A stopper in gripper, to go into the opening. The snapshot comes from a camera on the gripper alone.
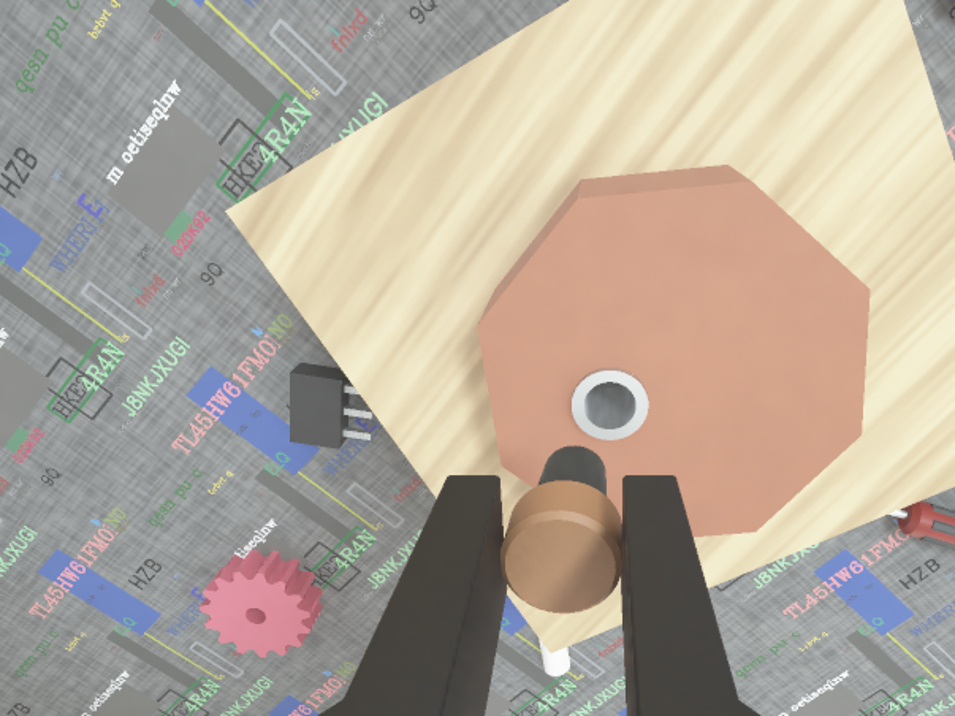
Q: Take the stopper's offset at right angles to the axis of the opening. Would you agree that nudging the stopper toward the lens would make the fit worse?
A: Yes
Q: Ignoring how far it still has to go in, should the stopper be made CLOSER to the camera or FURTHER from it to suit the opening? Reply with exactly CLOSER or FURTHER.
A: FURTHER
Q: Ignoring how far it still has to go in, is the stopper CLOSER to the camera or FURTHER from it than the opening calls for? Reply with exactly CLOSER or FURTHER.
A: CLOSER
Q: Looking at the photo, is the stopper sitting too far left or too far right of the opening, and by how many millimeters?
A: Too far left, 7.8 mm
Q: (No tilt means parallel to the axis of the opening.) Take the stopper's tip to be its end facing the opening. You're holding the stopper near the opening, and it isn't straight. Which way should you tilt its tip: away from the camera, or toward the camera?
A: toward
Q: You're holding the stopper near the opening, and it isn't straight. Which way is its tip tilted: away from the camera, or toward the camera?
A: away
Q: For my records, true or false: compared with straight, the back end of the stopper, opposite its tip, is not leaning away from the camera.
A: True
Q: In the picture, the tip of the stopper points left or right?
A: right
